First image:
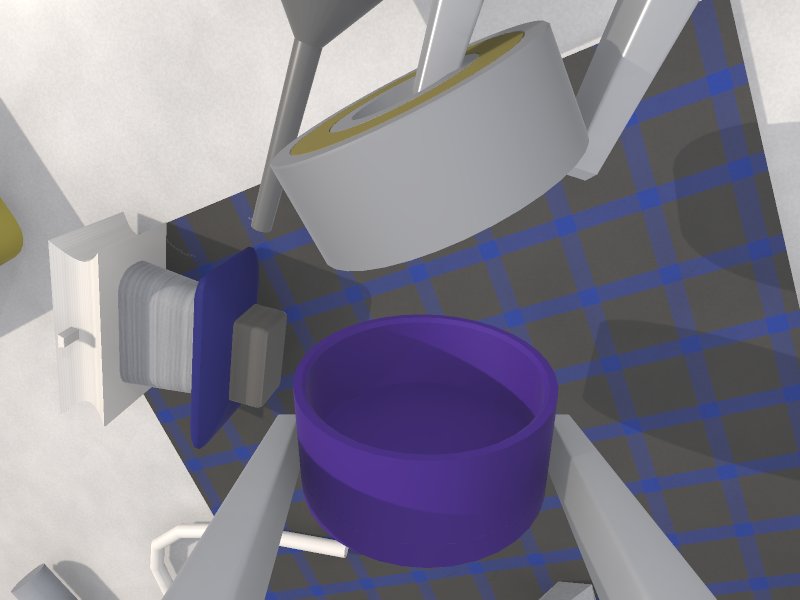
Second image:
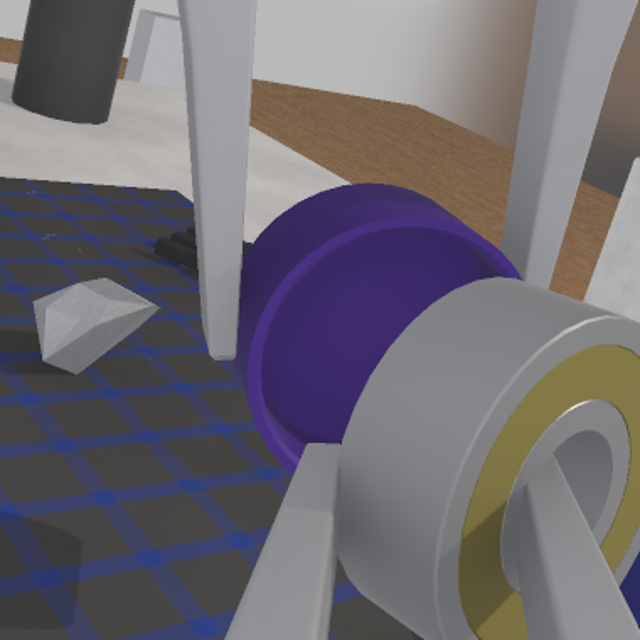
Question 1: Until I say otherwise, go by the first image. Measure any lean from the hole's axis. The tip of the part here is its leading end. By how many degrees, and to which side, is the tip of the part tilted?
25.9° to the right
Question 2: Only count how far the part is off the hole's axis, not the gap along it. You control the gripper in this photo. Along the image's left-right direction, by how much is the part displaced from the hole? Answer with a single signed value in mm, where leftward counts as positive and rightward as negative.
-3 mm
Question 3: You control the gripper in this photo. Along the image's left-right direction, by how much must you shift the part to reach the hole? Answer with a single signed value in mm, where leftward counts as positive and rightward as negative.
+3 mm
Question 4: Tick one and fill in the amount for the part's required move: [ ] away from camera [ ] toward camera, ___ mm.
Away from camera, 4 mm
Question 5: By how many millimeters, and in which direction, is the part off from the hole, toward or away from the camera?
4 mm toward the camera
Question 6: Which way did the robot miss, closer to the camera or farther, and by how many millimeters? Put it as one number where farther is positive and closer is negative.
-4 mm
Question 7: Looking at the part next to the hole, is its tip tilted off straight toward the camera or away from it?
Its tip is tilted off away from the camera.
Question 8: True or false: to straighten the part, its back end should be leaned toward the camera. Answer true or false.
false
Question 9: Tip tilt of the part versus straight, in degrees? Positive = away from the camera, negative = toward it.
+1.9°
